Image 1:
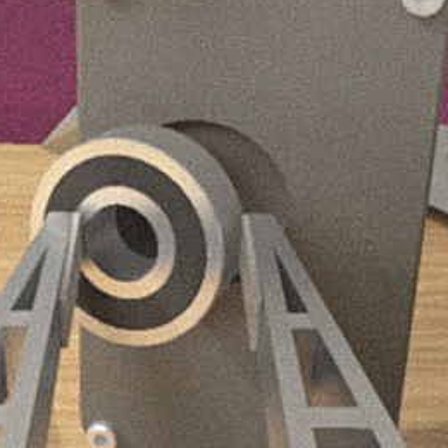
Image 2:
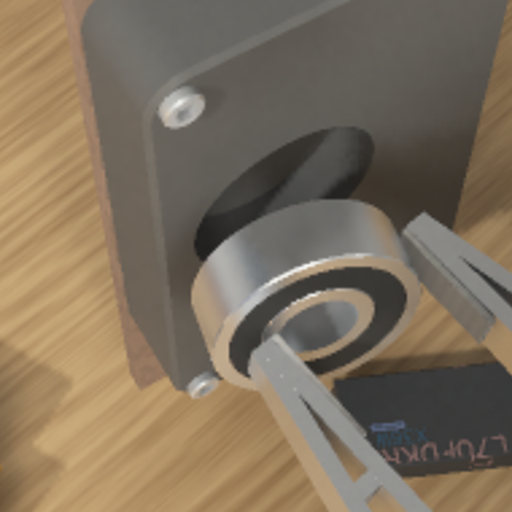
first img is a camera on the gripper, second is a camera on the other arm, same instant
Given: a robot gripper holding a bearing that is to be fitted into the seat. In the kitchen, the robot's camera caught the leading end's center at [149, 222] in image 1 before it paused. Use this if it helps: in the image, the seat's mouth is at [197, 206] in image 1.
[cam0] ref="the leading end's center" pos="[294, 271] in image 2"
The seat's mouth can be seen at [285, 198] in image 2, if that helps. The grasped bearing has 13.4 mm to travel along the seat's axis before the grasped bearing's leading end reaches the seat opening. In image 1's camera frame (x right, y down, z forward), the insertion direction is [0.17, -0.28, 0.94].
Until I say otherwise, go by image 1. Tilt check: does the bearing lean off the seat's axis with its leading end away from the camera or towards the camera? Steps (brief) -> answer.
Leading end at [149, 222]
10 mm back along its center line: [124, 241]
If it were straight, that would be at [136, 251]
The difference has a component of 4.2 px towards the camera
At about 5.39 px/mm, that's 4.2 / 5.39 = 0.8 mm
Its tail end leans asin(0.8 / 10) = 5° that way, so its leading end points away from the camera
So: away
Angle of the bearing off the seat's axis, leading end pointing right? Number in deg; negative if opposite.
14
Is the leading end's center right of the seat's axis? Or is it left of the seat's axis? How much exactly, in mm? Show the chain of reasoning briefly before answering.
Leading end at [149, 222], seat at [197, 206]
Gap along the axis ≈ 13.4 mm
Pushed straight in, it lands at [163, 188]
Its miss has a component of 38.2 px left
Scale that way ≈ 5.32 px/mm
Offset = 38.2 / 5.32 = 7.2 mm
So: 7.2 mm left
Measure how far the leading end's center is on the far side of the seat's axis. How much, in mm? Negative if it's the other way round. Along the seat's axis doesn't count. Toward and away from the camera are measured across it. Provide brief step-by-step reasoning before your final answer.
Image 1: leading end at [149, 222], seat at [197, 206]
Image 2: leading end at [294, 271], seat at [285, 198]
Let g be the gap along the axis, d the offset away from image 1's camera, and s the offset to the right in image 1
s ≈ -7.2 mm
In image 1 it looks 5.1 mm out along the axis: 0.47 g + 0.88 d + 0.04 s = 5.1
In image 2 it looks 10.2 mm out along the axis: 0.91 g + 0.34 d + 0.23 s = 10.2
Solving: g = 13.4 mm, d = -1.0 mm
So: -1.0
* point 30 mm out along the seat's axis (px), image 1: [168, 296]
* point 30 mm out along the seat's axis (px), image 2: [385, 342]
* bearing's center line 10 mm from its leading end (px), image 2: [316, 321]
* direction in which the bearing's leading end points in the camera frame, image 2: [-0.31, -0.72, 0.62]
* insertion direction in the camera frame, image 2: [-0.51, -0.73, 0.46]
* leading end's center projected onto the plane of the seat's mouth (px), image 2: [251, 207]
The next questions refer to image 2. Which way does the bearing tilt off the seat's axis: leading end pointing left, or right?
right
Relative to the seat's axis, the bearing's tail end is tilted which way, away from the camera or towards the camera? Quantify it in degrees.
12 degrees towards
